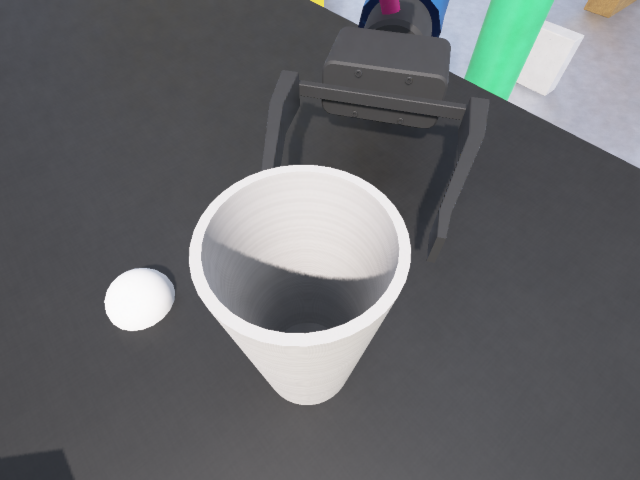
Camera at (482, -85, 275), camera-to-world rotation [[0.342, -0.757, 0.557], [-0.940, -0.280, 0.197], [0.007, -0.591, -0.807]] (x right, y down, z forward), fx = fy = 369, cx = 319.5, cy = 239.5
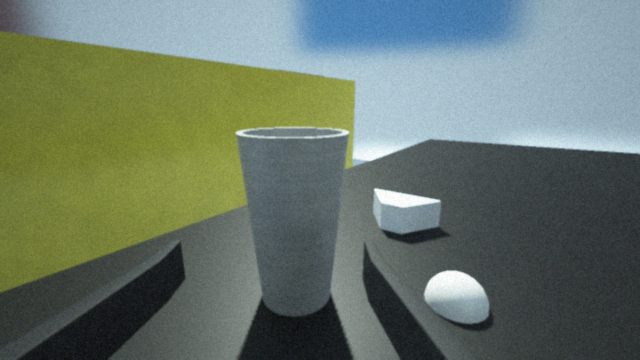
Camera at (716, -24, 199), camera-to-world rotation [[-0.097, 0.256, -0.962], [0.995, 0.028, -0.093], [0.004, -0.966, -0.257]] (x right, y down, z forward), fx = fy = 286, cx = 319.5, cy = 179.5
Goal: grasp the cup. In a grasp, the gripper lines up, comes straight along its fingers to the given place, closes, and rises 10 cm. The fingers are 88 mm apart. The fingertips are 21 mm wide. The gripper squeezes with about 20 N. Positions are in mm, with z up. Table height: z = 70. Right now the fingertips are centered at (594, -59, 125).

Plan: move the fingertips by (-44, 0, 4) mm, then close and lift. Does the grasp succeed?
Yes
